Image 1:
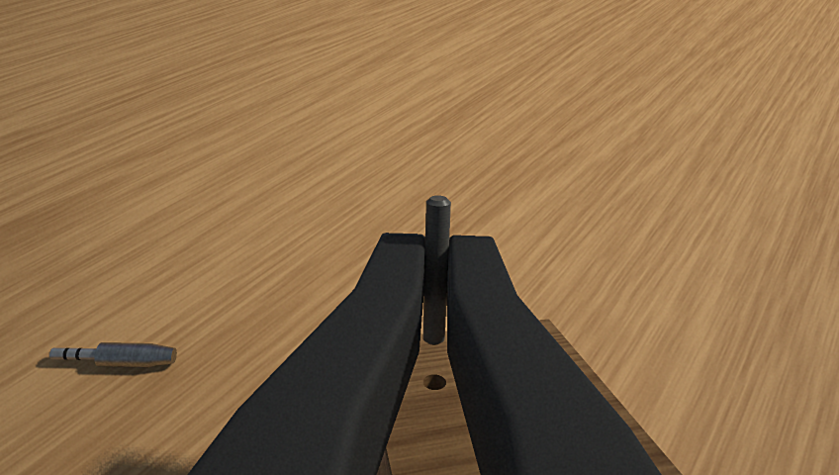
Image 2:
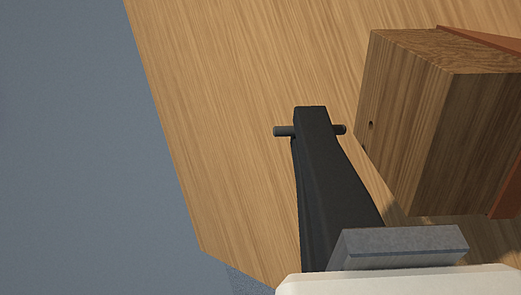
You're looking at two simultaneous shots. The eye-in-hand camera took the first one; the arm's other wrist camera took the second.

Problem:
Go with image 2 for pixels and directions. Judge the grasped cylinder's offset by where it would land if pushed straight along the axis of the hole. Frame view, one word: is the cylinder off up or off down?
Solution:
down
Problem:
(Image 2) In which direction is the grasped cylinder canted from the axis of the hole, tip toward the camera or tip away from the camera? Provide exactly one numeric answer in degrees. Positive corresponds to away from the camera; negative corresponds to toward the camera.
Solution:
0.0
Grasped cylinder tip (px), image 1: x=433, y=340
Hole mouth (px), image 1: x=434, y=382
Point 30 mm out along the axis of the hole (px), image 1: x=438, y=272
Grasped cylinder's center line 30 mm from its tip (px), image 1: x=437, y=220
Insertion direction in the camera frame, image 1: [-0.02, 0.92, 0.39]
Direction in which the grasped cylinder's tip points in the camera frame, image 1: [-0.02, 0.92, 0.39]
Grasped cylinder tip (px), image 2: x=345, y=129
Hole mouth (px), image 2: x=370, y=126
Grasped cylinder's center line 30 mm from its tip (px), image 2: x=283, y=131
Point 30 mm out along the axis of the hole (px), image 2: x=309, y=128
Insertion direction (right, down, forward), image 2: [1.00, -0.03, 0.05]
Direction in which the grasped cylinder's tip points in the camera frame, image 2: [1.00, -0.03, 0.05]
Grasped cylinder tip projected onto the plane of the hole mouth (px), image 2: x=371, y=128
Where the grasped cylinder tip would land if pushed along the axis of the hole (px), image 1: x=432, y=384
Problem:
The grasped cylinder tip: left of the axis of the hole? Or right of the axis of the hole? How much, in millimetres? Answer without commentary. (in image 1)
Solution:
Left, 1 mm
